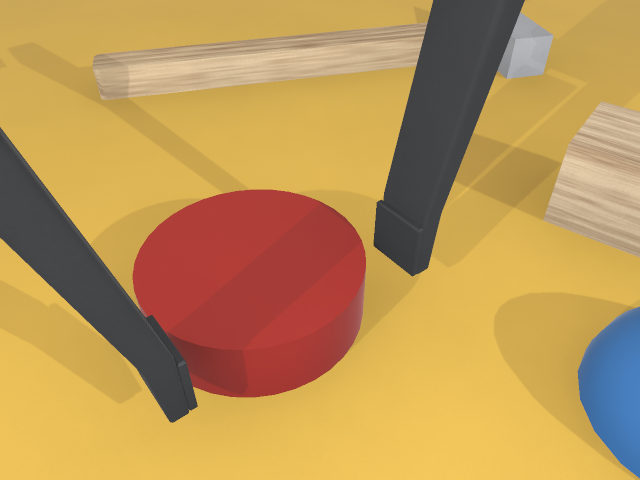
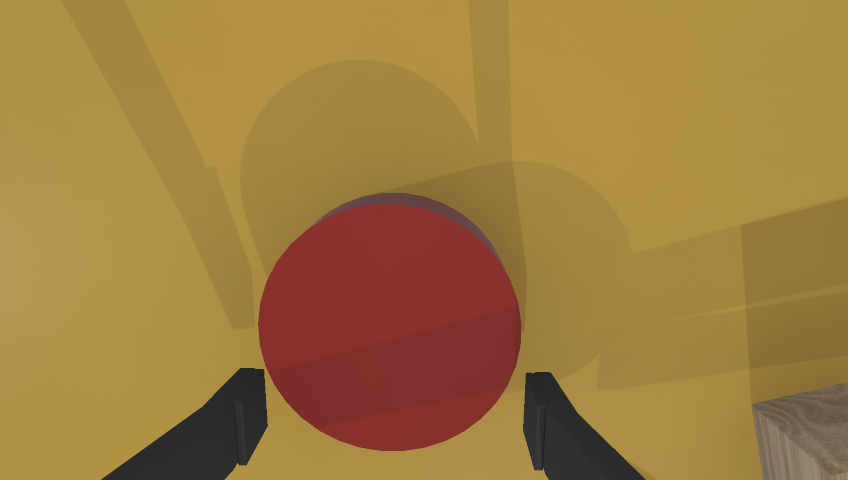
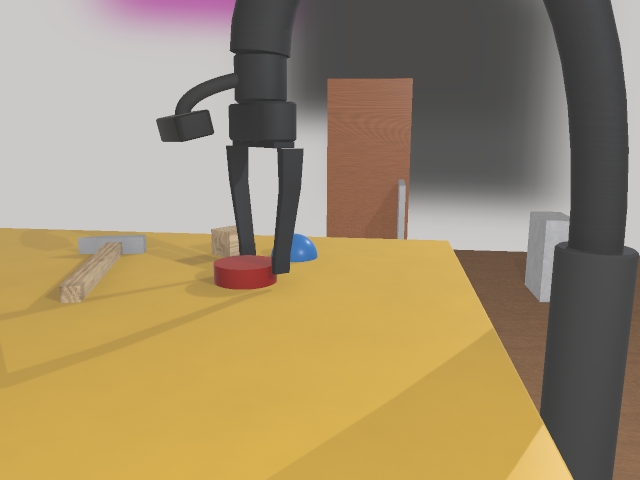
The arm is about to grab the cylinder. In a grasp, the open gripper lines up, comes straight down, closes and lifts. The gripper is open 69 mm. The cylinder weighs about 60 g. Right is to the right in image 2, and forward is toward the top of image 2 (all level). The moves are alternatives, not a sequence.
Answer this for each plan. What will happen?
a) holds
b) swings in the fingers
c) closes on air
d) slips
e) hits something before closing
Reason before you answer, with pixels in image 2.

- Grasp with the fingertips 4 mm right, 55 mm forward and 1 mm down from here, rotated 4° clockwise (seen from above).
Open fingertips: [268, 181] and [547, 204]
Their height above the table: 13 mm
Way in: clear.
The fingers overlap it by 7 mm from their tips.
They meet a corner or a slope.
That's too steep for friction to hold.
Answer: d

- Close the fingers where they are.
Open fingertips: [266, 397] and [524, 401]
Their height above the table: 14 mm
Way in: clear.
The fingers overlap it by 6 mm from their tips.
Width at the pads: 59 mm
Once gripped, the pads press on it about 25° from head-on.
Weight: about 60 g
Center of mass: [392, 319], 21 mm horizontally from the middle of where it's gripped
The pads can hold that.
Answer: a

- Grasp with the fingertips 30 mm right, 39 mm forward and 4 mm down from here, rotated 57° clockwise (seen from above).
Open fingertips: [439, 139] and [575, 359]
Their height above the table: 10 mm
Way in: clear.
The fingers overlap it by 10 mm from their tips.
They meet a corner or a slope.
That's too steep for friction to hold.
Answer: d

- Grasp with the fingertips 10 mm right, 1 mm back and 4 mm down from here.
Open fingertips: [306, 393] and [557, 397]
Their height above the table: 10 mm
Way in: a finger hits the cylinder at [296, 410].
Answer: e

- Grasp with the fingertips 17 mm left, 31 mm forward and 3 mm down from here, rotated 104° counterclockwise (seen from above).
Open fingertips: [290, 155] and [364, 401]
Their height above the table: 11 mm
Way in: a finger hits the cylinder at [391, 414].
Answer: e

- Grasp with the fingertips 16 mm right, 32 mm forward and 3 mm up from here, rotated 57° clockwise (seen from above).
Open fingertips: [381, 170] and [527, 395]
Their height above the table: 17 mm
Way in: clear.
The fingers overlap it by 3 mm from their tips.
Width at the pads: 60 mm
Once gripped, the pads press on it about 20° from head-on.
Weight: about 60 g
Center of mass: [392, 319], 20 mm horizontally from the middle of where it's gripped
The pads can hold that.
Answer: a
